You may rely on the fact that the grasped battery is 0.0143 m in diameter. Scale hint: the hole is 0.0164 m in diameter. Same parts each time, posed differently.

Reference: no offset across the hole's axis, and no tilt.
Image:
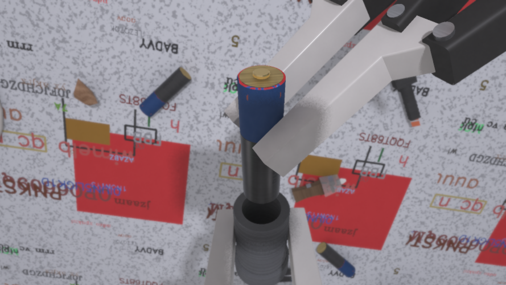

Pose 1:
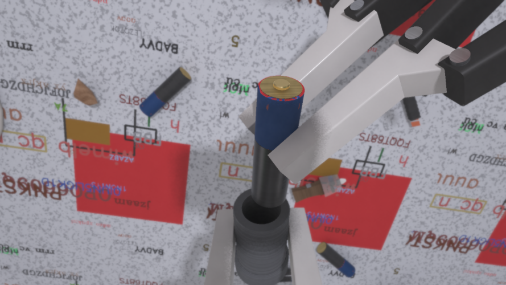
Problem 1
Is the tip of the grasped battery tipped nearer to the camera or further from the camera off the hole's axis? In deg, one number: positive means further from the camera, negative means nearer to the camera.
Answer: +1
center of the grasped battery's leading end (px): [268, 194]
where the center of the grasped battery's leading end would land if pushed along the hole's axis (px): [268, 204]

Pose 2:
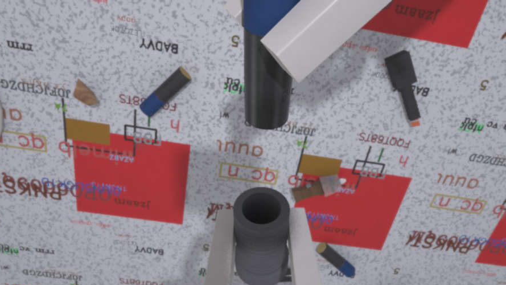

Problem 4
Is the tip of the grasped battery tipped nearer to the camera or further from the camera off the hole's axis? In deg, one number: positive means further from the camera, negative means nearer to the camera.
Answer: +3
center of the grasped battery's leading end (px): [266, 115]
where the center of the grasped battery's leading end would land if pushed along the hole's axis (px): [265, 205]
